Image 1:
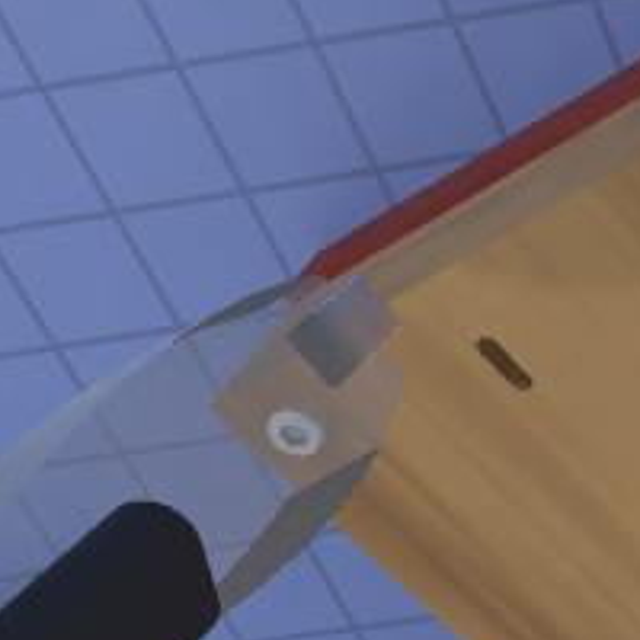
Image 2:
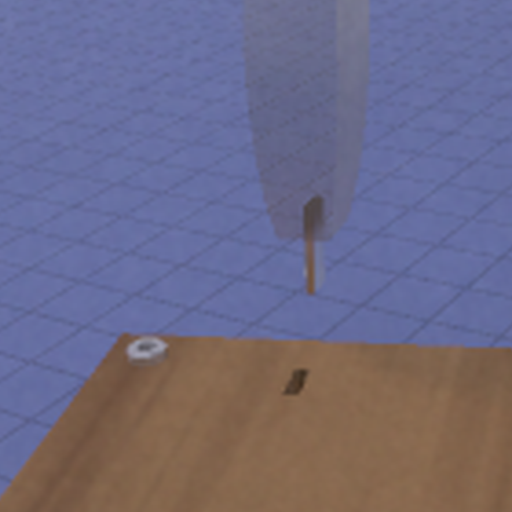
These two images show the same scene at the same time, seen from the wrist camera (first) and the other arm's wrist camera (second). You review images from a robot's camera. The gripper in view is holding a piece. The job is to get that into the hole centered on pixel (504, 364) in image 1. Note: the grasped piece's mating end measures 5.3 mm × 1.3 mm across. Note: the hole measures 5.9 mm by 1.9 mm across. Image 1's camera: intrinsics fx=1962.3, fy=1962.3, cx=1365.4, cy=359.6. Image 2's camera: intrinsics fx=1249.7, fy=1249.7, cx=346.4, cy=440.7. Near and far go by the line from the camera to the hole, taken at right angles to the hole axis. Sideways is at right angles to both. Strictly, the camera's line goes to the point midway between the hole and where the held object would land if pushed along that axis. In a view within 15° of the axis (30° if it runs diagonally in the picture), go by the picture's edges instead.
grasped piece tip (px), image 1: (376, 303)
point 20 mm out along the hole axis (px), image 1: (415, 504)
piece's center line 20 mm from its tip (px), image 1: (249, 417)
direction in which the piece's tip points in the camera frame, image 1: [0.00, -0.44, 0.90]
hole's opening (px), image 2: (296, 381)
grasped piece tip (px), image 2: (315, 287)
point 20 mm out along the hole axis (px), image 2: (277, 220)
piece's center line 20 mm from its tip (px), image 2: (311, 119)
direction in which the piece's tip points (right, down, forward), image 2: [0.01, 0.89, 0.46]
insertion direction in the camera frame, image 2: [0.08, 0.83, 0.55]
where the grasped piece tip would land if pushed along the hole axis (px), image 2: (319, 332)
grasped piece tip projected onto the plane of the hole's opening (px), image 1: (406, 264)

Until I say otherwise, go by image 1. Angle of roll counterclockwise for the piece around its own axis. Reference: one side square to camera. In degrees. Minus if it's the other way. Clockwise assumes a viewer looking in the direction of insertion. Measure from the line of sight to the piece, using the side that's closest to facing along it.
-10

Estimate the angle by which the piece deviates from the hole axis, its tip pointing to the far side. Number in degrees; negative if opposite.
5

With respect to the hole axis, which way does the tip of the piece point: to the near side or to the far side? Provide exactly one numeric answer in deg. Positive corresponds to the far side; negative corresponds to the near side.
5

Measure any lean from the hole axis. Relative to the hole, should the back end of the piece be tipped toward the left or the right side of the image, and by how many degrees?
Toward the right side, 6 degrees

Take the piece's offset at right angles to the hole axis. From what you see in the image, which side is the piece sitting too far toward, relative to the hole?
The left

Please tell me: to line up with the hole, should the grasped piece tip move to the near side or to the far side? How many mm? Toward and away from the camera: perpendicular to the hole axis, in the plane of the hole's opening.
4.0 mm to the far side

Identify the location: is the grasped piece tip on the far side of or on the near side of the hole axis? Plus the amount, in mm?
4.0 mm to the near side
